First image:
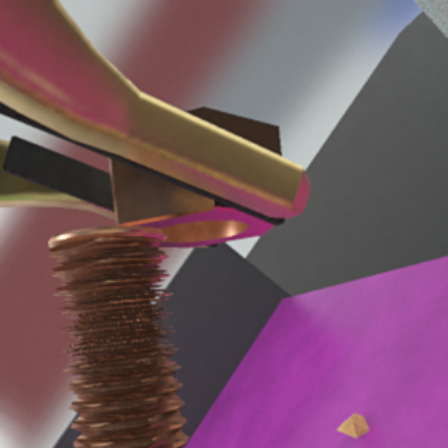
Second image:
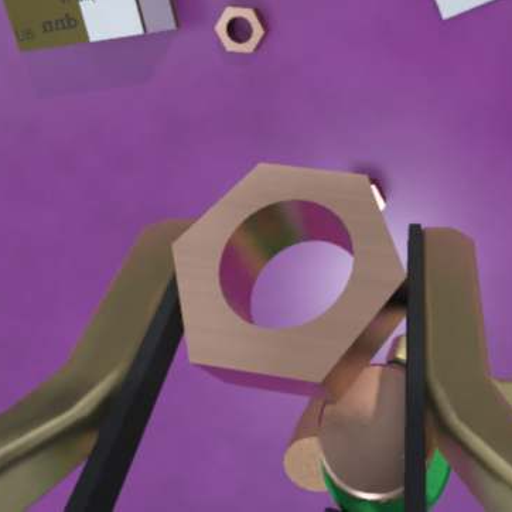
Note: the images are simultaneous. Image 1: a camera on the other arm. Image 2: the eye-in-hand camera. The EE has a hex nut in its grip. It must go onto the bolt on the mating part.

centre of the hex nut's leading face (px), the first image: (198, 232)
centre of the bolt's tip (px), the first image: (107, 235)
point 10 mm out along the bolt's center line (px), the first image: (95, 133)
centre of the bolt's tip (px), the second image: (377, 426)
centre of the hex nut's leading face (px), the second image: (308, 295)
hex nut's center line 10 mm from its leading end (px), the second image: (287, 260)
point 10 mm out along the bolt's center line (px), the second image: (370, 412)
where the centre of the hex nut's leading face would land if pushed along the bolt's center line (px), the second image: (310, 298)
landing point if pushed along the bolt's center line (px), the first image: (199, 242)
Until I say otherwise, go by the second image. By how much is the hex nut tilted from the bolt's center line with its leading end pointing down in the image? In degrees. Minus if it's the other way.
0
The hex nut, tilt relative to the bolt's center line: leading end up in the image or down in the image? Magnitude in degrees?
0°
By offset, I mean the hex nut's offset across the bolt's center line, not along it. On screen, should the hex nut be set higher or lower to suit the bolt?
lower
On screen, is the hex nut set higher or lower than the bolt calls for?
higher
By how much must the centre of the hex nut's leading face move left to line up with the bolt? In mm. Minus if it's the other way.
-8
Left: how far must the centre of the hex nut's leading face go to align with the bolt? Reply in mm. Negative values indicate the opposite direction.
-8
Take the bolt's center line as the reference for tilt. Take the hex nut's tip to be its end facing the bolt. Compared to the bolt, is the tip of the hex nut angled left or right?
Right.
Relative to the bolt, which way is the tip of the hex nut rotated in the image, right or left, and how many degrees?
Right, 2 degrees
